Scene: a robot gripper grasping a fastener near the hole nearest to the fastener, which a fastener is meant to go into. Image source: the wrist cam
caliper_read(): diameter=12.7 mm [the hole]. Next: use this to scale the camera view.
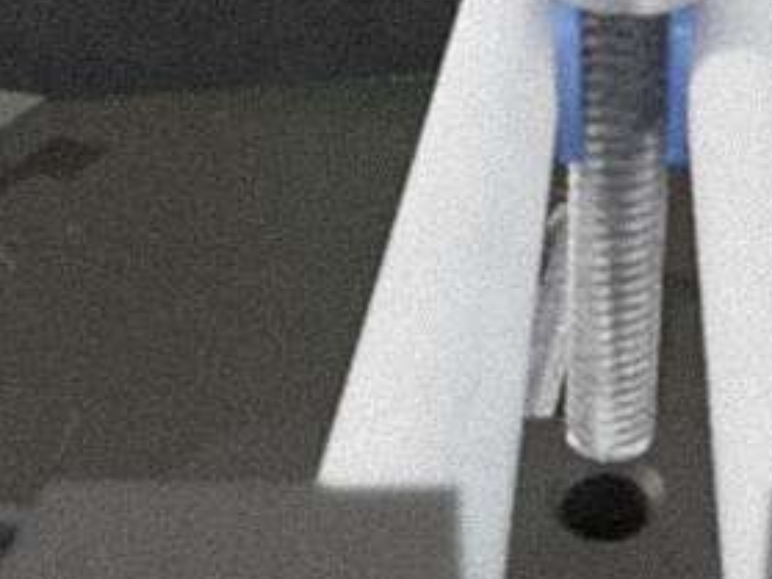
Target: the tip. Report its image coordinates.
x=609, y=431
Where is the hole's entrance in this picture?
x=606, y=496
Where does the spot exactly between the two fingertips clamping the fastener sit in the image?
x=624, y=32
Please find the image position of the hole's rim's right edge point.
x=652, y=496
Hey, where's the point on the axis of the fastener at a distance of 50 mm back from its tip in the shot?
x=621, y=114
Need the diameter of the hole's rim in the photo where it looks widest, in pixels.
91 px
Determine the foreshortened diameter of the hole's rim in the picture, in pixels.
69 px
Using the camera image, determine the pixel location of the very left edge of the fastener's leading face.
x=567, y=430
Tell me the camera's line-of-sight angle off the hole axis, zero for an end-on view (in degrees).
45.0°
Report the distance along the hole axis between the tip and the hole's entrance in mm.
11.5 mm
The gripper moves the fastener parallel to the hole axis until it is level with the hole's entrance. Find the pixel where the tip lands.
x=608, y=495
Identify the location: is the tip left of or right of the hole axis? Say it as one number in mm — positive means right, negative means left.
0.3
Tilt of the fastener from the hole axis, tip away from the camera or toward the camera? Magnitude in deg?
Away, 2.7°
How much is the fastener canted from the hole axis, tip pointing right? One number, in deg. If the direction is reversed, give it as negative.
-0.9
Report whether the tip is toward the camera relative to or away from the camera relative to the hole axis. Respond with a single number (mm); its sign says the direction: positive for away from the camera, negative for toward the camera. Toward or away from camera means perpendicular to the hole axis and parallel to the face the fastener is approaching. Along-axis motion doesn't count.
0.2
